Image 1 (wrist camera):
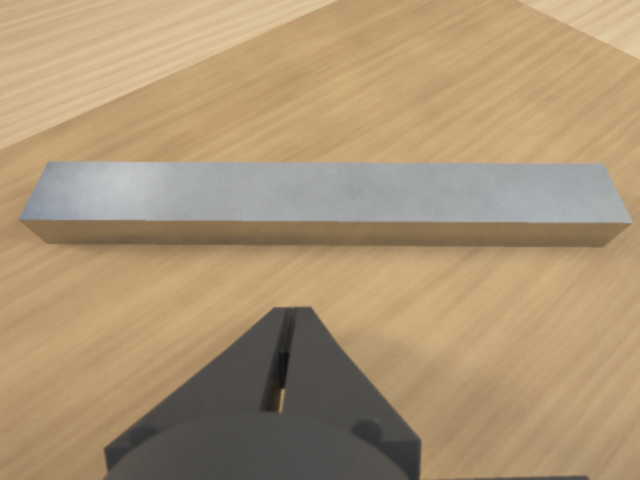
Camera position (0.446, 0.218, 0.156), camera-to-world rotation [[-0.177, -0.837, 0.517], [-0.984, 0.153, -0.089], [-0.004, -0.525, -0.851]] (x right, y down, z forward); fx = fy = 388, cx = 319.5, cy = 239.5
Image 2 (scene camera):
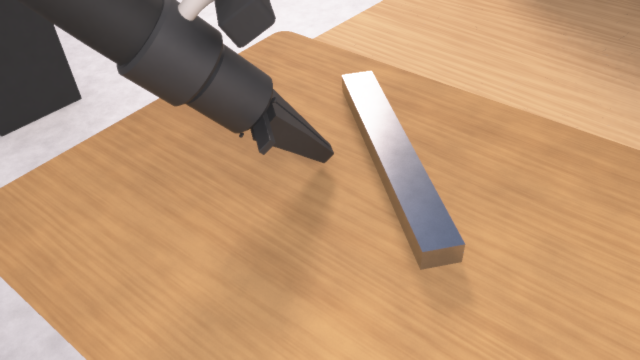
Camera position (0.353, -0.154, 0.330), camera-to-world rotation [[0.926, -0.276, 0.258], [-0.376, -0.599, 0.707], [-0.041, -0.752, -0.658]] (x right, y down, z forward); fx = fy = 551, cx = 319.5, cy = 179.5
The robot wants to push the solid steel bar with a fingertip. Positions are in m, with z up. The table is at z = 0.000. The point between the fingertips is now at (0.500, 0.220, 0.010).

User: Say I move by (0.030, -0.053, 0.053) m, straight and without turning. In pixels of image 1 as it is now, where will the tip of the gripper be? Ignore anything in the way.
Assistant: (429, 152)

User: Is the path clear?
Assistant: Yes
